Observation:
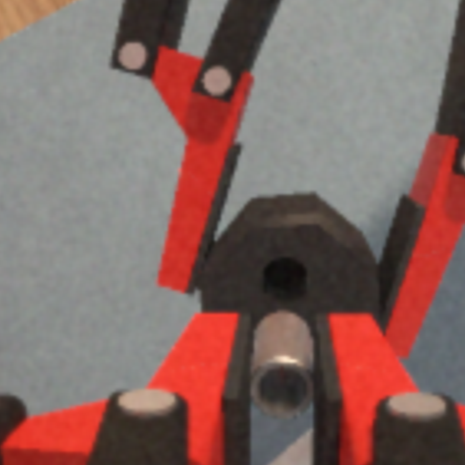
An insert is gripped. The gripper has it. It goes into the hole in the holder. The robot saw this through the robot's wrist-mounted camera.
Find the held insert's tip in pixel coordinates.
(282, 338)
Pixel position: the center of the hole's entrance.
(284, 280)
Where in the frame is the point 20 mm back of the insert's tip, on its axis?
(282, 388)
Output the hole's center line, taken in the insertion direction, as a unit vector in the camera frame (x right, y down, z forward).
[0.01, -0.13, 0.99]
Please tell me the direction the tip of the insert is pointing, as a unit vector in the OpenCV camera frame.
[0.01, -0.13, 0.99]
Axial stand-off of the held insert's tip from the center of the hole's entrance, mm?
Unclear from nearly end-on: roughly 15 to 30 mm. A look from the side would help.
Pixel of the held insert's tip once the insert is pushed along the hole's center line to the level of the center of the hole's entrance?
(283, 299)
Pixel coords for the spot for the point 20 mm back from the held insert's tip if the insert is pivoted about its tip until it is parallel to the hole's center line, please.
(282, 388)
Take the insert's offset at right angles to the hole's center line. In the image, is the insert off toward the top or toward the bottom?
Bottom
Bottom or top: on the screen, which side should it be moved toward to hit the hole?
top
